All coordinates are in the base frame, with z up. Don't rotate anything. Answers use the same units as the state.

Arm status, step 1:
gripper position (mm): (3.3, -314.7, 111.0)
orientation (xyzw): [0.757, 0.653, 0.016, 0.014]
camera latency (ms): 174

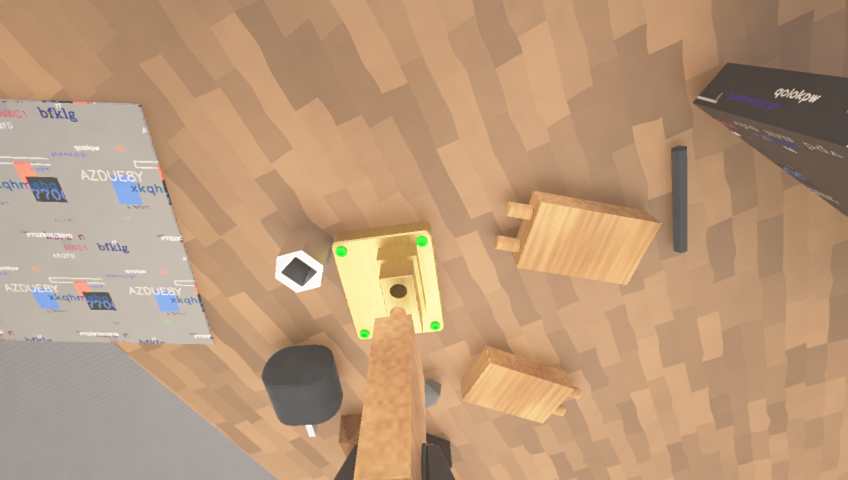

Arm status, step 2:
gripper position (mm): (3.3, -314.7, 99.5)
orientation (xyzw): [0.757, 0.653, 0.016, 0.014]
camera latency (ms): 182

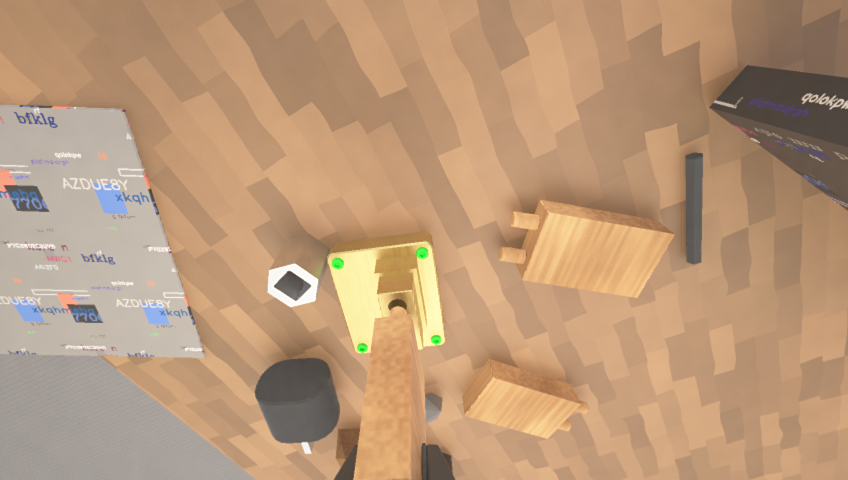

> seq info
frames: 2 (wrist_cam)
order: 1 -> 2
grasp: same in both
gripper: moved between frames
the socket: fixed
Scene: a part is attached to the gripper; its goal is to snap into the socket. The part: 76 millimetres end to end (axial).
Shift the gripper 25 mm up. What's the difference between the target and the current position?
(0.0, 0.0, 25.0)
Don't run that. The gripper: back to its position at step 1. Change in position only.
(0.0, 0.0, 11.5)
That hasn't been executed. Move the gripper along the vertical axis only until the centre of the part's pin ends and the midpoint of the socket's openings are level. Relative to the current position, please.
(0.0, 0.0, -4.3)
